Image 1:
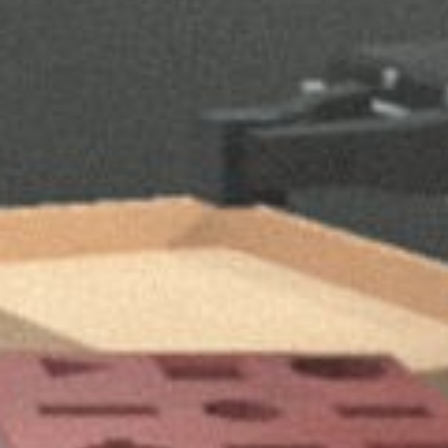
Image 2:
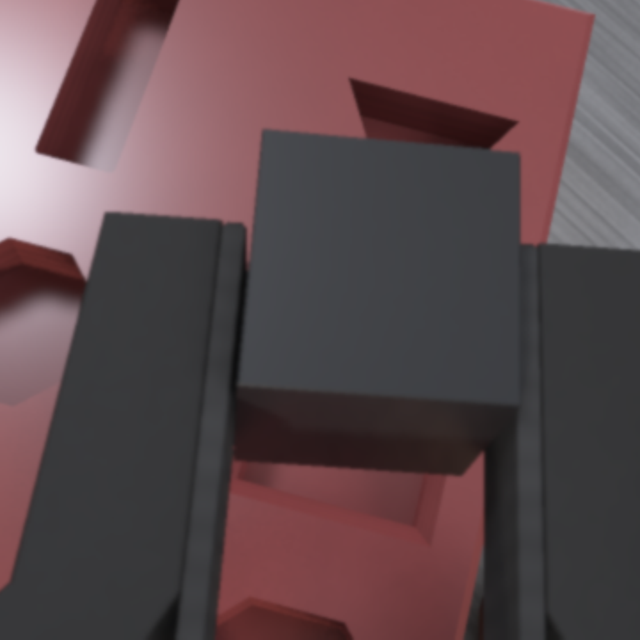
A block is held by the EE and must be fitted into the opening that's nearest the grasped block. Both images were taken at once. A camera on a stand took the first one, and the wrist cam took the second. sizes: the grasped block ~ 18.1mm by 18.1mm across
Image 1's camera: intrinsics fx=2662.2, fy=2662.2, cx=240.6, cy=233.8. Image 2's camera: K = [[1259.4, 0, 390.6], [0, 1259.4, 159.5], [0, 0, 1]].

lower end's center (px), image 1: x=238, y=202
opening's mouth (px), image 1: x=205, y=367
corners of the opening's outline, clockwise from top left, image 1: x=157, y=357, x=236, y=357, x=255, y=378, x=173, y=378
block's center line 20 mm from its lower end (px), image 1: x=240, y=123
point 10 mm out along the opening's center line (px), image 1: x=208, y=329
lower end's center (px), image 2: x=354, y=358
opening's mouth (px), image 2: x=350, y=410
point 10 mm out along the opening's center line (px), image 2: x=354, y=388
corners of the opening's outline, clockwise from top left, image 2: x=288, y=303, x=458, y=348, x=417, y=524, x=236, y=475
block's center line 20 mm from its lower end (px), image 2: x=383, y=273
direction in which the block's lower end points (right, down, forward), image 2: [-0.12, 0.43, 0.89]
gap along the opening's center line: 42.7 mm
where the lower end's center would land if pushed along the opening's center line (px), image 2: x=337, y=459
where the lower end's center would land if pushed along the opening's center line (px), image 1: x=227, y=367

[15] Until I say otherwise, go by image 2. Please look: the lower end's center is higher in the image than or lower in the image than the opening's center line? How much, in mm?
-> lower, 5.6 mm

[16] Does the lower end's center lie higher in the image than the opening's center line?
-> no

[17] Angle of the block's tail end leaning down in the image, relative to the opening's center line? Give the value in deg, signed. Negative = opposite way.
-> -1

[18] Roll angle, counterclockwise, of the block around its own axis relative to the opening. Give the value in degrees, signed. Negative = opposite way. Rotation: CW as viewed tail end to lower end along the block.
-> 12

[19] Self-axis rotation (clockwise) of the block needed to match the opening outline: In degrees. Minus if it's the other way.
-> 12

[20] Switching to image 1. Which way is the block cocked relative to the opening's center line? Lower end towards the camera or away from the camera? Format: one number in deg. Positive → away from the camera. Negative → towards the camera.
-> -2

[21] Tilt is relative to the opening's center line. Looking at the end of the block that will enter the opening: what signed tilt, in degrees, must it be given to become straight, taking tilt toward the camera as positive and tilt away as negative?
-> -2°
